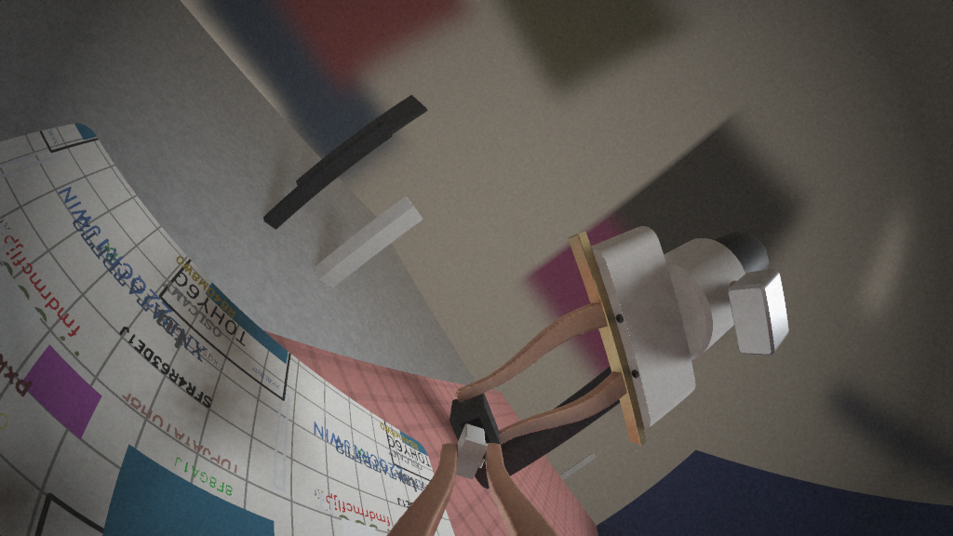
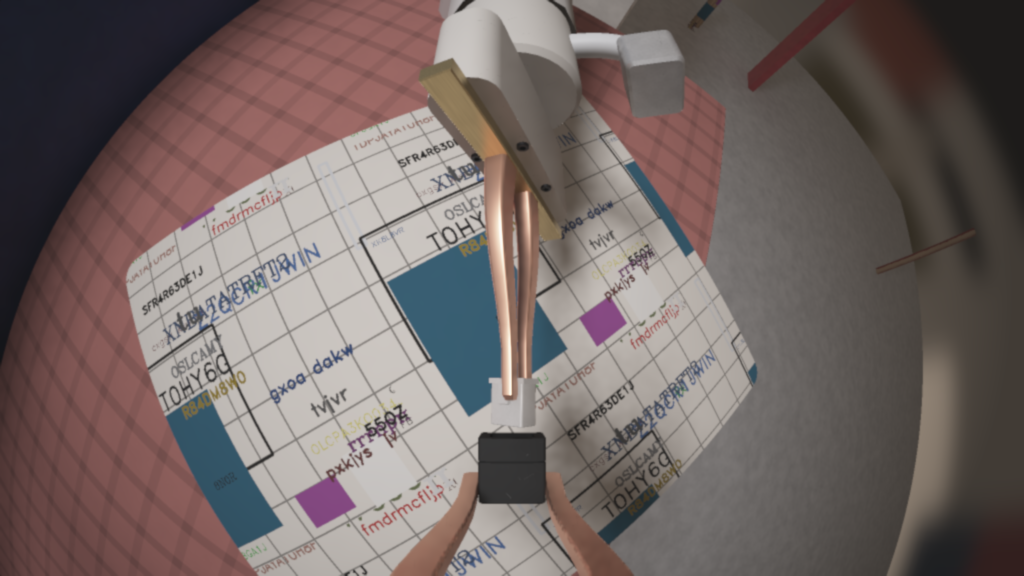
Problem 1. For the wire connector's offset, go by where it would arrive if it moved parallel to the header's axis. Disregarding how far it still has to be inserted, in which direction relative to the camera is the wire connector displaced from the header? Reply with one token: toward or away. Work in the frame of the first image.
away
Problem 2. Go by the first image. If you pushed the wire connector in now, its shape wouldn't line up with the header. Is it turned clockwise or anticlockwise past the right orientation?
It's turned clockwise past it.
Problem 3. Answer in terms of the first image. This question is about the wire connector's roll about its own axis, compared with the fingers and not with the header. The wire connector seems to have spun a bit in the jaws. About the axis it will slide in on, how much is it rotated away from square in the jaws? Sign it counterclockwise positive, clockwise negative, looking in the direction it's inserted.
-20°
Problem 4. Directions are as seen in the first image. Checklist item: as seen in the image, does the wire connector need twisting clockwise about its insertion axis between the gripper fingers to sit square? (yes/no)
No
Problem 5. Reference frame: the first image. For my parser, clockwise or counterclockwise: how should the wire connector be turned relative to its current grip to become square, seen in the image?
counterclockwise
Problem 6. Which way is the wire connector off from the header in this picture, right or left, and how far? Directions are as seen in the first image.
Left, 3 mm
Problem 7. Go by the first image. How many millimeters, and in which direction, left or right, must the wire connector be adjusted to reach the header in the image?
3 mm, right
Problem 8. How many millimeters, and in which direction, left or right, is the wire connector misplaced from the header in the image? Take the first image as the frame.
3 mm, left
